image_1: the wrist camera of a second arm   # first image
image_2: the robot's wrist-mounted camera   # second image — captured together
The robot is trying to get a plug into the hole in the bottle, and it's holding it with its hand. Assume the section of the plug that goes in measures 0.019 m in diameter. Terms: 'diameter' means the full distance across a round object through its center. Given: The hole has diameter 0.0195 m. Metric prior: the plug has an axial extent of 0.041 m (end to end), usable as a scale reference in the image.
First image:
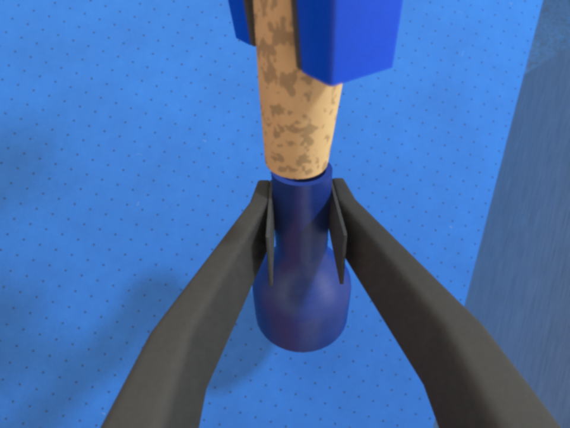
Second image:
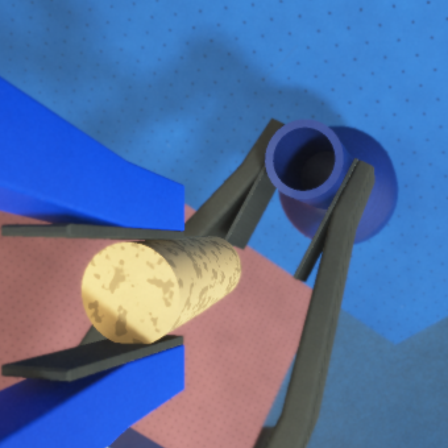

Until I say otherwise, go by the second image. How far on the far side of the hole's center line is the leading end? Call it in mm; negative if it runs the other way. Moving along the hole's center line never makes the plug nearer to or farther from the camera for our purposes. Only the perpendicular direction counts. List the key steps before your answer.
The second image: leading end at (210,267), hole at (303,159)
The first image: leading end at (296,159), hole at (301,168)
Let g be the gap along the axis, d the offset away from the second image's camera, and s the offset downward in the second image
s ≈ 36.5 mm
In the second image it looks 1.7 mm out along the axis: 0.26 g + 0.88 d - 0.4 s = 1.7
In the first image it looks 2.4 mm out along the axis: 0.86 g - 0.13 d - 0.5 s = 2.4
Solving: g = 25.7 mm, d = 10.9 mm
Answer: 10.9
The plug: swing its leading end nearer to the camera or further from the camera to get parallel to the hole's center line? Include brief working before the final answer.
Leading end at (210,267)
30 mm back along its center line: (157,285)
If it were straight, that would be at (156,271)
The difference has a component of 3.6 px nearer to the camera
At about 4.48 px/mm, that's 3.6 / 4.48 = 0.8 mm
Its back end leans asin(0.8 / 30) = 2° that way, so its leading end points further from the camera
Answer: Nearer
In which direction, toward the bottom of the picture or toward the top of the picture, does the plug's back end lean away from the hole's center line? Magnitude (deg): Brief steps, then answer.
Leading end at (210,267)
30 mm back along its center line: (157,285)
If it were straight, that would be at (156,271)
The difference has a component of 13.2 px toward the bottom of the picture
At about 4.72 px/mm, that's 13.2 / 4.72 = 2.8 mm
Its back end leans asin(2.8 / 30) = 5° that way, so its leading end points toward the top of the picture
Answer: 5 degrees down
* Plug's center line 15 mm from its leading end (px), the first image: (298,107)
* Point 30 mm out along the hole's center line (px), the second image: (279,139)
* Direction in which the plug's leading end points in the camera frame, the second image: [0.16, -0.10, 0.98]
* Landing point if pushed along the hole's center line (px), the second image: (241,264)
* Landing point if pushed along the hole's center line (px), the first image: (296,231)
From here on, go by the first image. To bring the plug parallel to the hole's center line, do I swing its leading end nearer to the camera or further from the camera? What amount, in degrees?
5 degrees nearer
